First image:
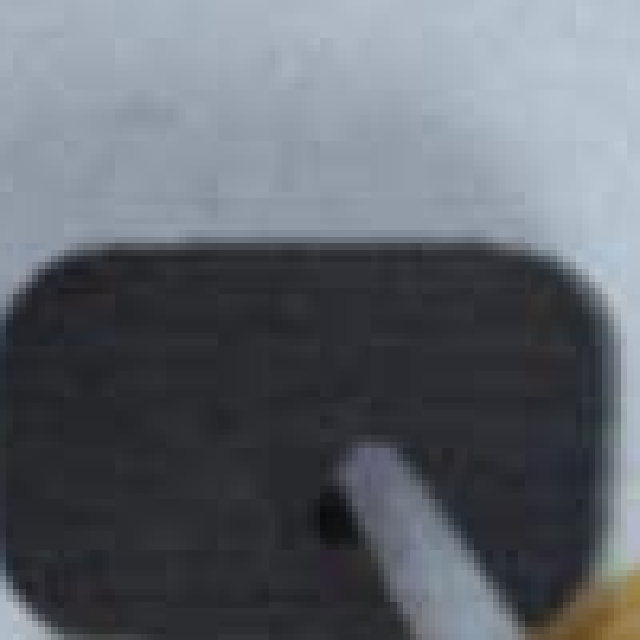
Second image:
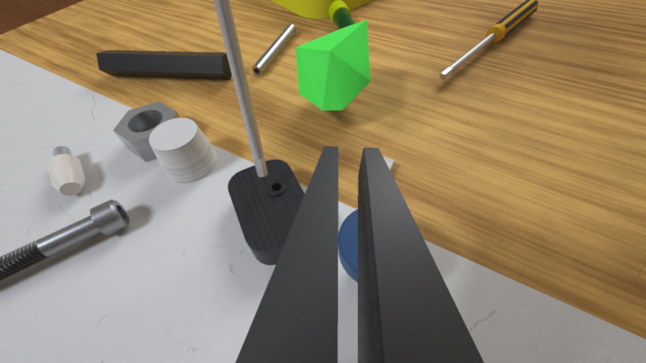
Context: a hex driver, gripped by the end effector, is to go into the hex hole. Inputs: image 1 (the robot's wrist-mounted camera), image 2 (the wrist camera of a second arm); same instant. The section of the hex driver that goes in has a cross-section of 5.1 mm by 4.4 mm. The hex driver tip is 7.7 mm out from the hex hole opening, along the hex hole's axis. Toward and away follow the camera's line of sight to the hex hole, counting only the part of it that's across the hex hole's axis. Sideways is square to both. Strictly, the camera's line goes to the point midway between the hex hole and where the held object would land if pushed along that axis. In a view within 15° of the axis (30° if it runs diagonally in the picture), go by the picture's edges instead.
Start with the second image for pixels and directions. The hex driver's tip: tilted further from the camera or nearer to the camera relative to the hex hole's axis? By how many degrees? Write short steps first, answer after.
If it were straight, the hex driver would be seen about 41° from end-on
It's seen about 59° from end-on
Its tail end leans 59 - 41 = 18° further from the camera, so its tip points nearer to the camera
Final answer: 18° nearer

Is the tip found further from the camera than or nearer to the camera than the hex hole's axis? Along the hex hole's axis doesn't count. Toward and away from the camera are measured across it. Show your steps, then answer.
The second image: tip at [262, 174], hex hole at [276, 186]
The first image: tip at [372, 472], hex hole at [343, 517]
Let g be the gap along the axis, d the offset away from the second image's camera, and s the offset to the right in the second image
s ≈ -4.5 mm
In the second image it looks 7.2 mm out along the axis: 0.62 g + 0.78 d + 0.02 s = 7.2
In the first image it looks -3.3 mm out along the axis: 0.22 g - 0.84 d + 0.5 s = -3.3
Solving: g = 7.7 mm, d = 3.3 mm
Final answer: further

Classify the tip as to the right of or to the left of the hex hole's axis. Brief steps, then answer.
Tip at [262, 174], hex hole at [276, 186]
Gap along the axis ≈ 7.7 mm
Pushed straight in, it lands at [266, 184]
Its miss has a component of 9.4 px to the left
Scale that way ≈ 2.1 px/mm
Offset = 9.4 / 2.1 = 4.5 mm
Final answer: left

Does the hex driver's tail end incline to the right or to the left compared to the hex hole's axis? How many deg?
5° right
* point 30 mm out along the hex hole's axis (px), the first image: [252, 559]
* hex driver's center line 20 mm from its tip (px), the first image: [403, 526]
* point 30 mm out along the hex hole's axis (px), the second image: [263, 142]
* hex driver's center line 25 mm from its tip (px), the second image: [250, 124]
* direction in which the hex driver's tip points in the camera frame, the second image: [0.08, 0.82, 0.57]
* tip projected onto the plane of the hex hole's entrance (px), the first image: [391, 465]

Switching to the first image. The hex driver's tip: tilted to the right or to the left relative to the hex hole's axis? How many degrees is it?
16° left

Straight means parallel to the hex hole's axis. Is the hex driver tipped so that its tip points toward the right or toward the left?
Its tip points toward the left.
